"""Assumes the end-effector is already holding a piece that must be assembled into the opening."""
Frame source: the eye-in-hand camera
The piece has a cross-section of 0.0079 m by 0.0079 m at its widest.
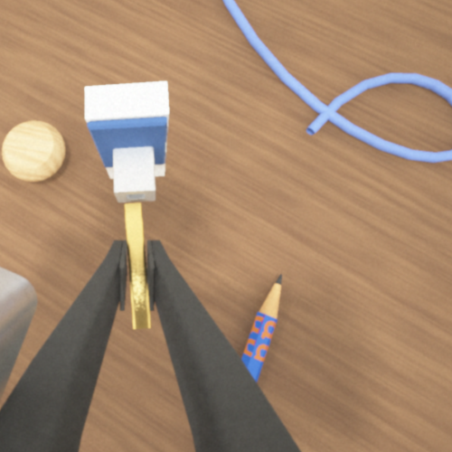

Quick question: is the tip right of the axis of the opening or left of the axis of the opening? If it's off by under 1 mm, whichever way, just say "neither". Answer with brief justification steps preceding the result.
Tip at (132, 205), opening at (135, 196)
Gap along the axis ≈ 2.0 mm
Pushed straight in, it lands at (132, 201)
Its miss has a component of 3.3 px left
Scale that way ≈ 2.22 px/mm
Offset = 3.3 / 2.22 = 1.5 mm
Answer: left
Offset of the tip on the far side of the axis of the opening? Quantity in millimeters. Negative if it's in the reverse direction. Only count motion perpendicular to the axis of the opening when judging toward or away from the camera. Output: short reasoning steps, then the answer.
Tip at (132, 205), opening at (135, 196)
Gap along the axis ≈ 2.0 mm
Pushed straight in, it lands at (132, 201)
Its miss has a component of 4.5 px farther from the camera
Scale that way ≈ 0.59 px/mm
Offset = 4.5 / 0.59 = 7.6 mm
Answer: +7.6
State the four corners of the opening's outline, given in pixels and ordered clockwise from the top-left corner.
(125, 194), (144, 193), (145, 198), (127, 199)
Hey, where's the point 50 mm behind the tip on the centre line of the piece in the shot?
(141, 317)
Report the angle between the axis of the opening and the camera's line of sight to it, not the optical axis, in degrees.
74°
